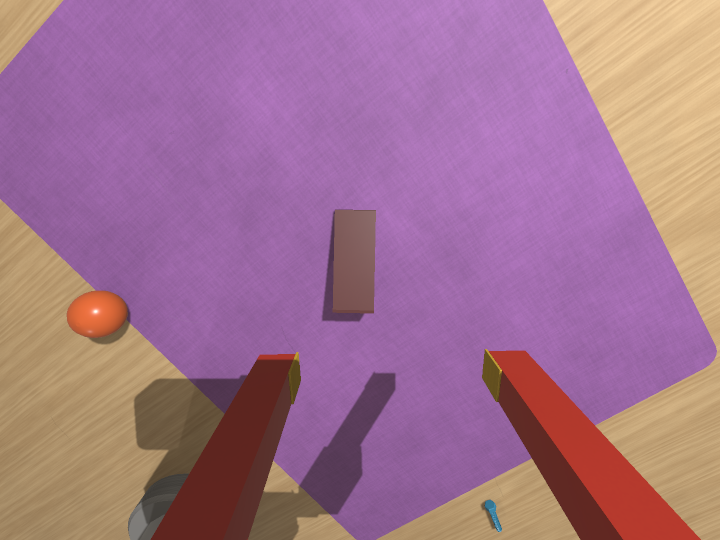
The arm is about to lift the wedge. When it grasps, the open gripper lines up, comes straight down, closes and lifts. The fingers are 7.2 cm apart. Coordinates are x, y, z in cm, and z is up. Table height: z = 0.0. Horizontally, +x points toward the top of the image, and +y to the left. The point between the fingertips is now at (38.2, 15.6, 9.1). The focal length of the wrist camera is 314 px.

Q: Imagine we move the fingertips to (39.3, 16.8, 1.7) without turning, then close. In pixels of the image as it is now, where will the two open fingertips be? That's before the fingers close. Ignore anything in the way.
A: (303, 280) and (421, 277)

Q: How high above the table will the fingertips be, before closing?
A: 1.7 cm

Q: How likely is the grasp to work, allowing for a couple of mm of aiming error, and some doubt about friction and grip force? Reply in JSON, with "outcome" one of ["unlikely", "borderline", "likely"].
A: {"outcome": "borderline"}

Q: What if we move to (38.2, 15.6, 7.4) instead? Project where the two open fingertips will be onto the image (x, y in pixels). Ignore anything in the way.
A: (307, 344) and (469, 341)
